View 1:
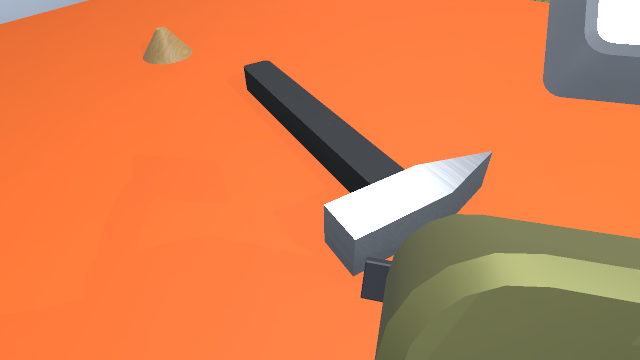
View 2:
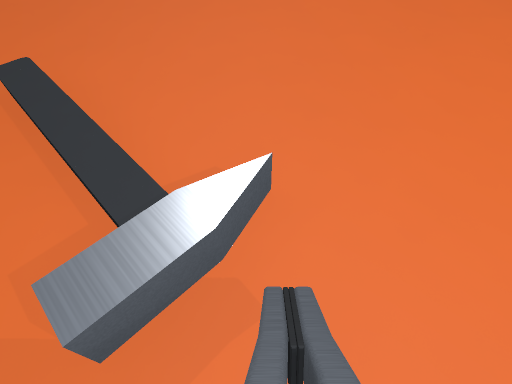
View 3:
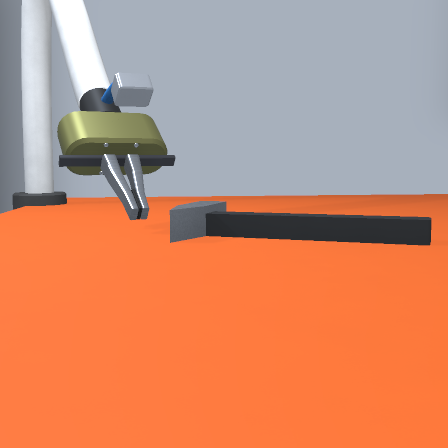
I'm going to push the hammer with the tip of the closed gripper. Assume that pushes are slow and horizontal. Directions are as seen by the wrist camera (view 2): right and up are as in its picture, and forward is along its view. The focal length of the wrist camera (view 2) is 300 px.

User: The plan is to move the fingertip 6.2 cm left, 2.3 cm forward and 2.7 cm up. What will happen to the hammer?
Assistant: It slides along with almost no turn.
